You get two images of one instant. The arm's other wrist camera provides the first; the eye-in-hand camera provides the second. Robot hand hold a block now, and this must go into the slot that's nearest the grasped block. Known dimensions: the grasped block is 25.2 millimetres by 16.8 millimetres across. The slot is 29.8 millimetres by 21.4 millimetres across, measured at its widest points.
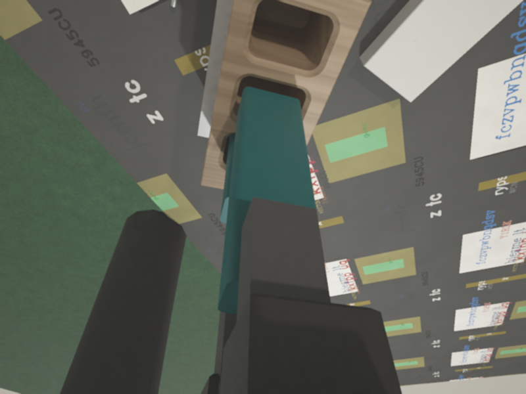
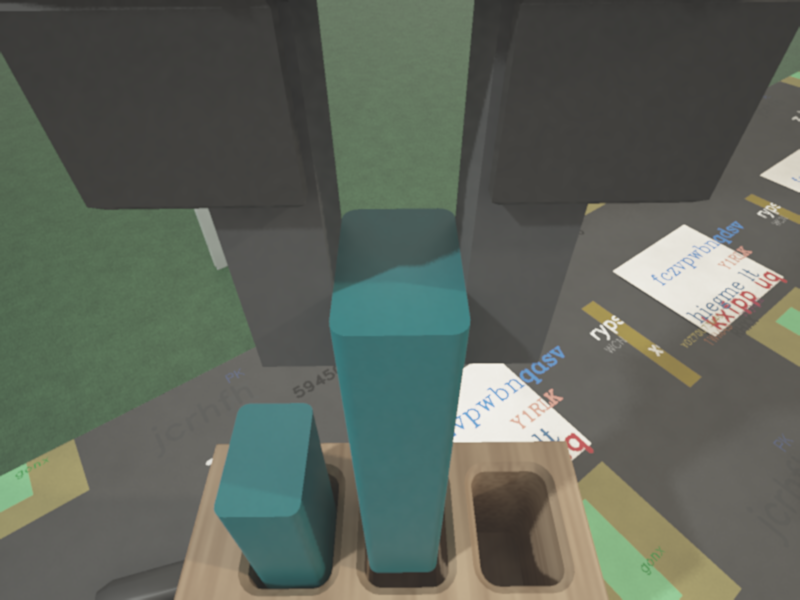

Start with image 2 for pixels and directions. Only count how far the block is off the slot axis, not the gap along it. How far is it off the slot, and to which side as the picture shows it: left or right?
1 mm to the left

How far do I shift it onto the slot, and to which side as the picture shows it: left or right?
1 mm to the right
